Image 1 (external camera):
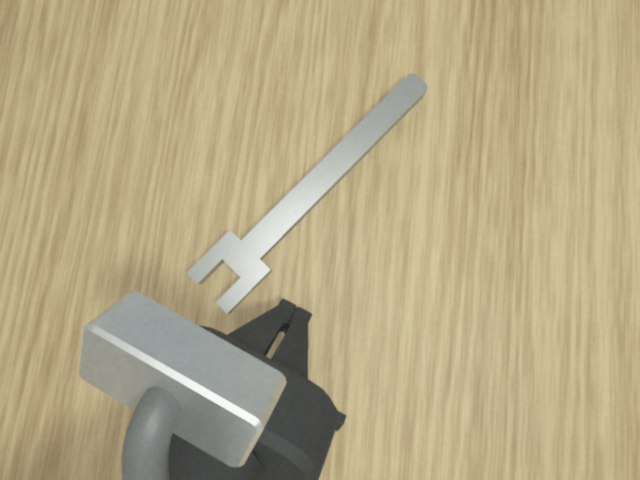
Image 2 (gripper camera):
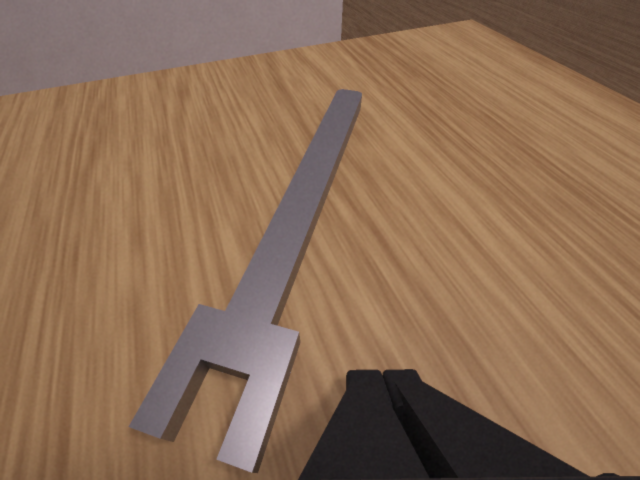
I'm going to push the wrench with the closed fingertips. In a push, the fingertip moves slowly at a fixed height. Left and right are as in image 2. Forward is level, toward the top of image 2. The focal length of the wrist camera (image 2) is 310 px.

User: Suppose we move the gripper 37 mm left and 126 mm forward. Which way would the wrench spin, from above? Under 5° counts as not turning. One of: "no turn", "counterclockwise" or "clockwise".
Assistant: counterclockwise

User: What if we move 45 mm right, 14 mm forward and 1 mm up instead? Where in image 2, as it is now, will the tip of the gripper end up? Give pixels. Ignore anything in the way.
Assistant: (509, 340)
